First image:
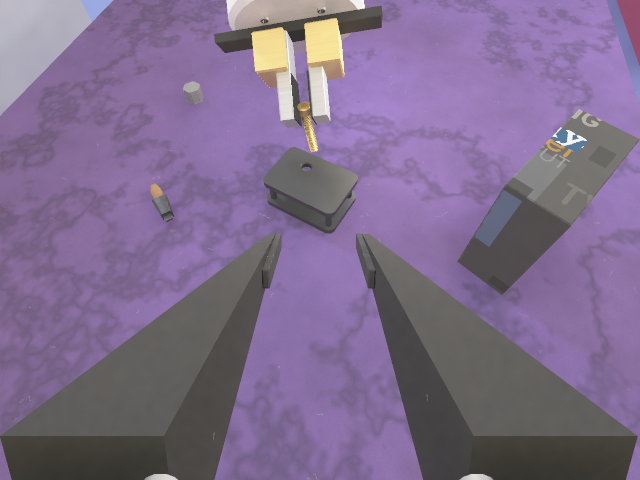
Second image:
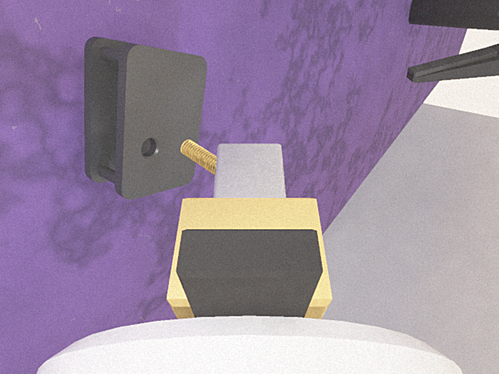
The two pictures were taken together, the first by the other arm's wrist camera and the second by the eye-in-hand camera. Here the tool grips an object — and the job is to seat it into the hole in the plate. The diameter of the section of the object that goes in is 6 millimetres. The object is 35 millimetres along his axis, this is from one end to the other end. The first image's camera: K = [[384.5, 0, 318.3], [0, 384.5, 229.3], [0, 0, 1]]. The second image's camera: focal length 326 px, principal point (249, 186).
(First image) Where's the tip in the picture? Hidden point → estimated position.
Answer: (314, 149)
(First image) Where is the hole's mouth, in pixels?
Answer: (306, 166)
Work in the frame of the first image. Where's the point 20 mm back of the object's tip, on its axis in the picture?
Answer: (308, 125)
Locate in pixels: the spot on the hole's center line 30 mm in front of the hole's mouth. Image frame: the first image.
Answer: (304, 136)
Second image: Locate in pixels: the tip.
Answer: (186, 146)
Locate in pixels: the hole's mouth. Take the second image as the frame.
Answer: (150, 148)
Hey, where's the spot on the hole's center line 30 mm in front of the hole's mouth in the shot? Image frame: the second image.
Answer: (205, 171)
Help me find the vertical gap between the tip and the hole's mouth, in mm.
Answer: 20.1
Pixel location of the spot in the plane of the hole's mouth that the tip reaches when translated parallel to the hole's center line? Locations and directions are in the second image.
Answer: (149, 132)
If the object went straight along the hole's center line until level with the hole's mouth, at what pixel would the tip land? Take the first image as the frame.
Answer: (314, 169)
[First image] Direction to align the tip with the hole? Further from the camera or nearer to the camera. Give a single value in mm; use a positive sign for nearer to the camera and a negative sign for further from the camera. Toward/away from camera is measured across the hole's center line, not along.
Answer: -2.9
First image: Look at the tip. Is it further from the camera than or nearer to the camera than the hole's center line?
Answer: Nearer
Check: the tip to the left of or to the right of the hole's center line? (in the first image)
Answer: Right
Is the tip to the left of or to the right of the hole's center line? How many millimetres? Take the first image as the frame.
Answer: 6.0 mm right
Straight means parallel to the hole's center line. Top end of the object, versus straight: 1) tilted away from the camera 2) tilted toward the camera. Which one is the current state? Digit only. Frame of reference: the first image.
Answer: 1
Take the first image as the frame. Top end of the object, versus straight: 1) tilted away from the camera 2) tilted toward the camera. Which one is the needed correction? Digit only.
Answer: 2
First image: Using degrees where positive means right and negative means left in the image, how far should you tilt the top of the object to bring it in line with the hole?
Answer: 9°
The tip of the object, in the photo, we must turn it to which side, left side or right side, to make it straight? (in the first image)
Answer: left
